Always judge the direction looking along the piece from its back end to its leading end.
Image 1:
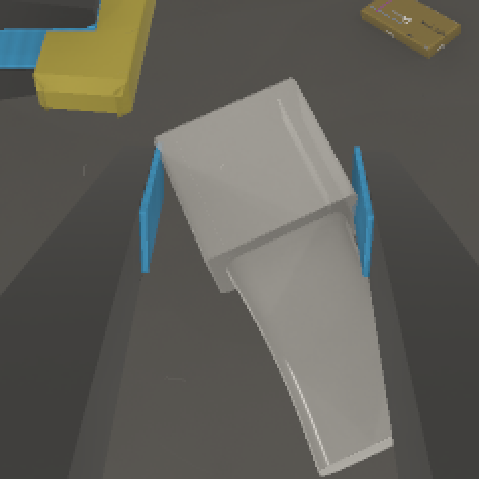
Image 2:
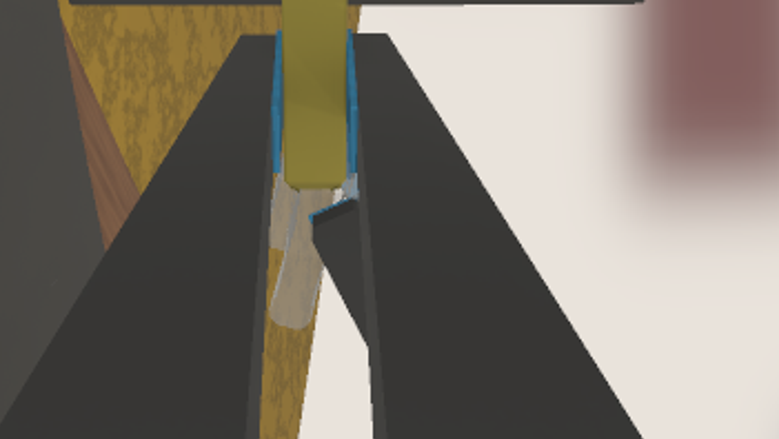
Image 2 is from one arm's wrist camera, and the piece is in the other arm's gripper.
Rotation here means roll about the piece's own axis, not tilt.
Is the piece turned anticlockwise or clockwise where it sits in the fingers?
anticlockwise
